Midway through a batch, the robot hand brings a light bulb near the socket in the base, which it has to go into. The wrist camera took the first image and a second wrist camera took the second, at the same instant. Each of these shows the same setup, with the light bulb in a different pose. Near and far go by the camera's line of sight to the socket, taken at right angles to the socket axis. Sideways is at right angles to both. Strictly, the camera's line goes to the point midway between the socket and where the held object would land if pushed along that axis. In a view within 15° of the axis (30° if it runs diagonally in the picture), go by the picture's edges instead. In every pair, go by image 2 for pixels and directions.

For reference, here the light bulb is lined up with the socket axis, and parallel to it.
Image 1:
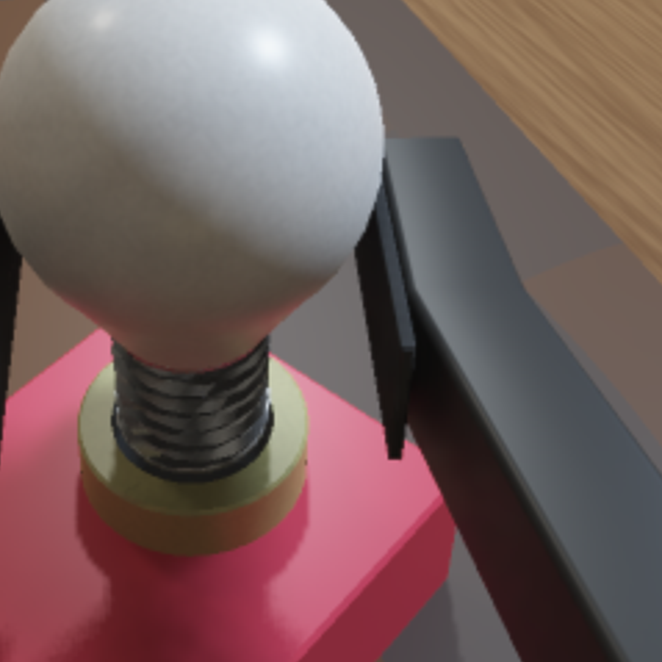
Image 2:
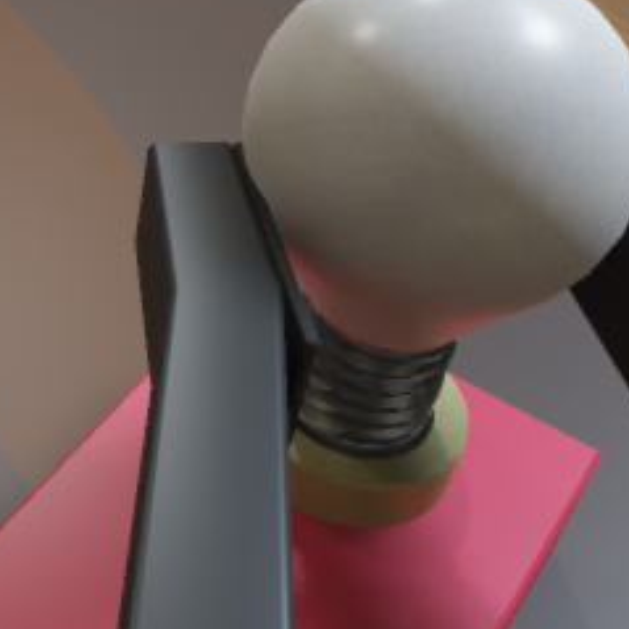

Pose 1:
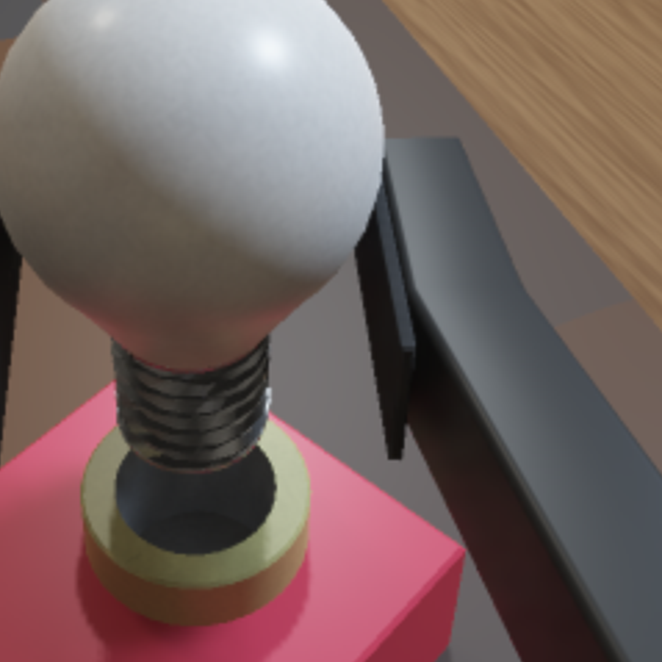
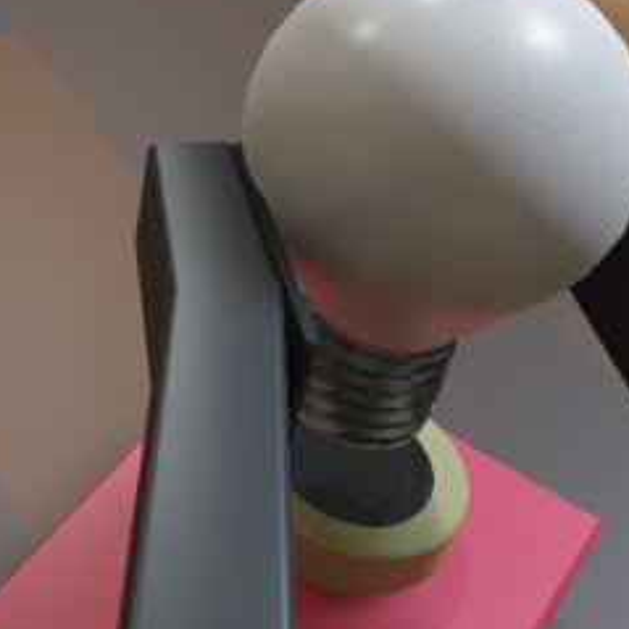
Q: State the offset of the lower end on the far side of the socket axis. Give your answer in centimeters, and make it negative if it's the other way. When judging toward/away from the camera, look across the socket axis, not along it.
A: 0.36
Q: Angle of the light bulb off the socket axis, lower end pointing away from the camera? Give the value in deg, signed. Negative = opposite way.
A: 0
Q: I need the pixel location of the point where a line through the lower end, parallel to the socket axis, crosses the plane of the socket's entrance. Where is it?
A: (341, 432)

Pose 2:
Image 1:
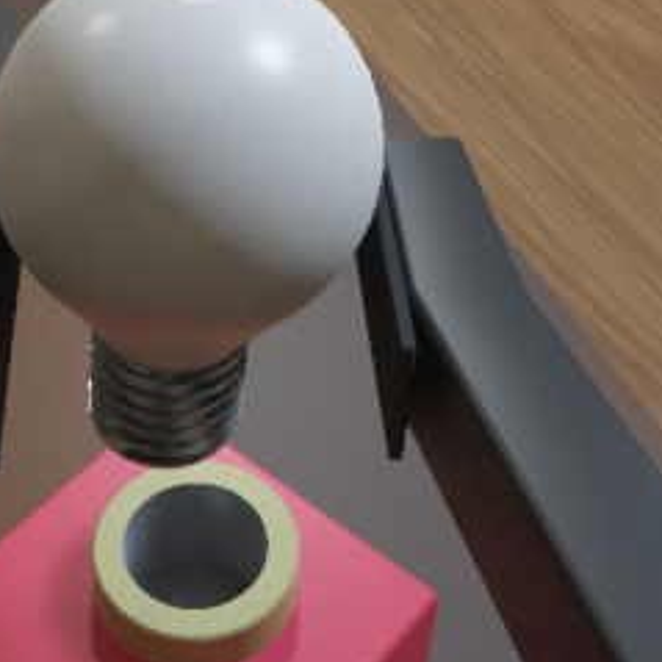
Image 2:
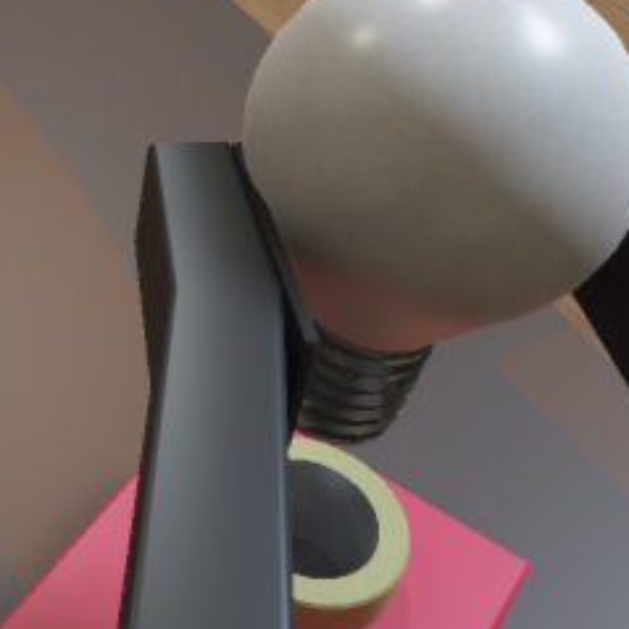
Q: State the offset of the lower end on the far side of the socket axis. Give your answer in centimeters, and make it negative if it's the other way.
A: -0.16
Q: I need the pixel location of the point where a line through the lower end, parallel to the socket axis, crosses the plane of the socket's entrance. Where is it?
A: (284, 518)

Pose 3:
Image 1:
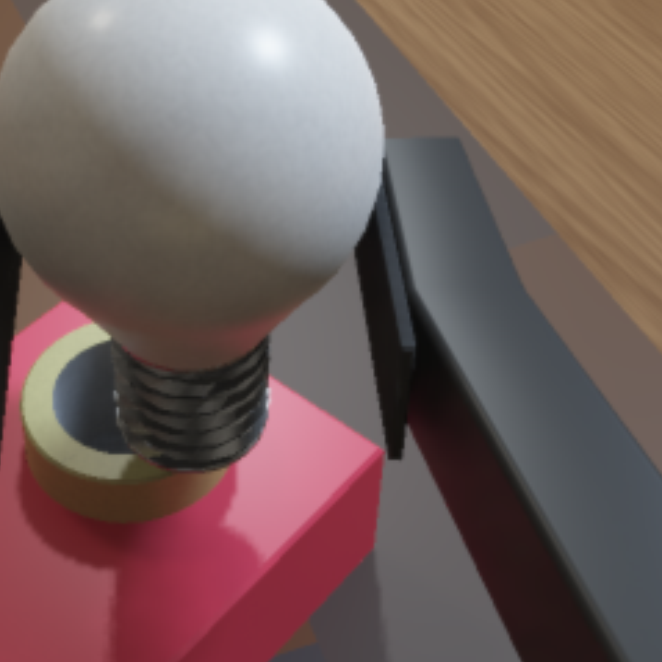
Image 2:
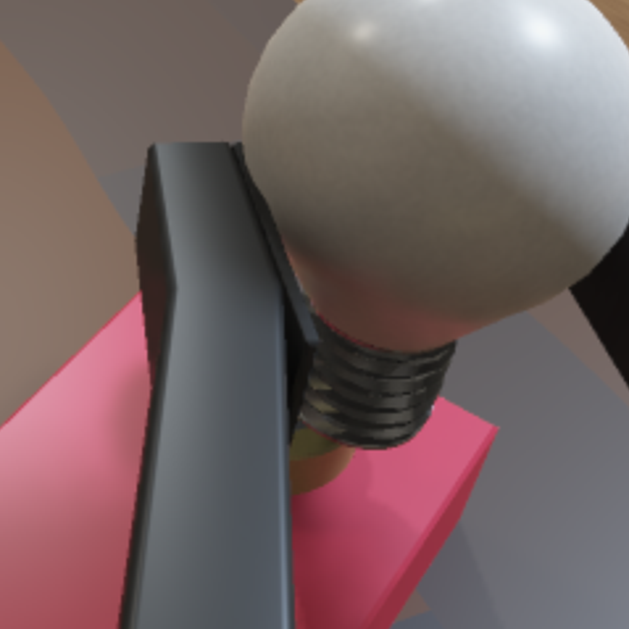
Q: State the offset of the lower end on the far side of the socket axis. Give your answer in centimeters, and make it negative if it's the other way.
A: -0.42
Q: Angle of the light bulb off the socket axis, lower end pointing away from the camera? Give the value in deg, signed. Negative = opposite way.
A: 0
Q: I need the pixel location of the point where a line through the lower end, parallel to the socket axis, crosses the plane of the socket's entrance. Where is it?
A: (343, 426)

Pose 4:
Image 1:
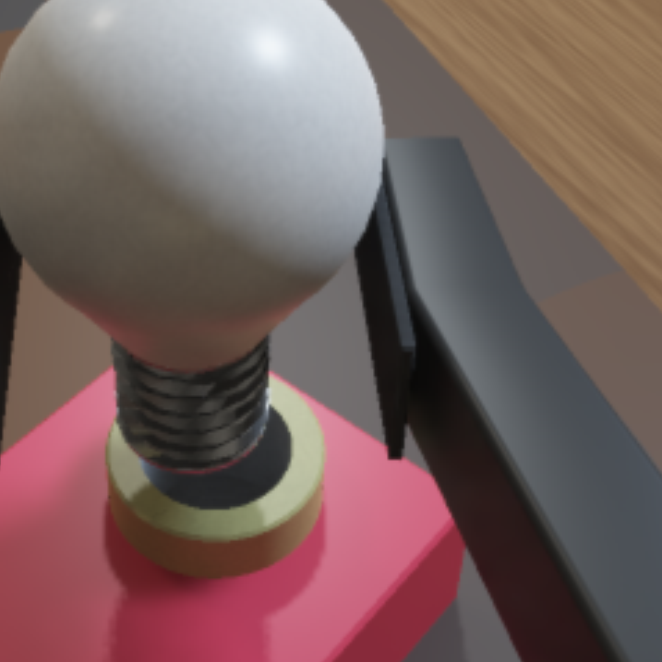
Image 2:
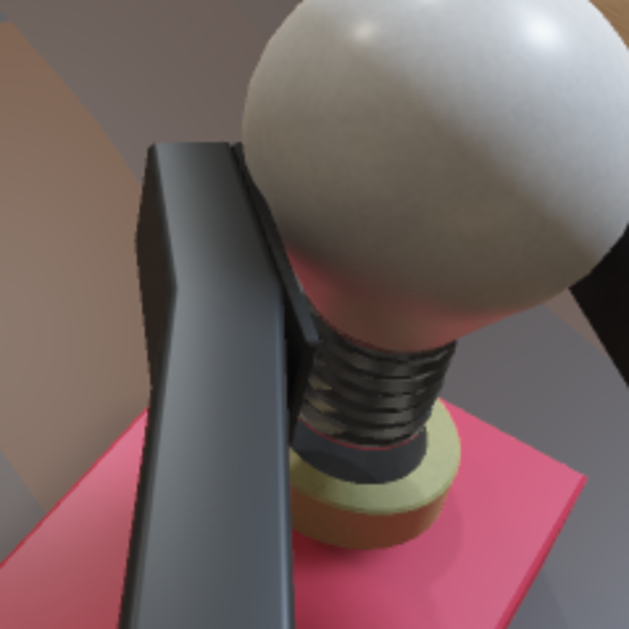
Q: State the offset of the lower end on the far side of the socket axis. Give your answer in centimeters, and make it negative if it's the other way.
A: -0.39
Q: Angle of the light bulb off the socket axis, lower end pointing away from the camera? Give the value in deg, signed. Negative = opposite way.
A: 0
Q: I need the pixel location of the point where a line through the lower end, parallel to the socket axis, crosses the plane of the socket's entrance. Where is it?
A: (337, 444)
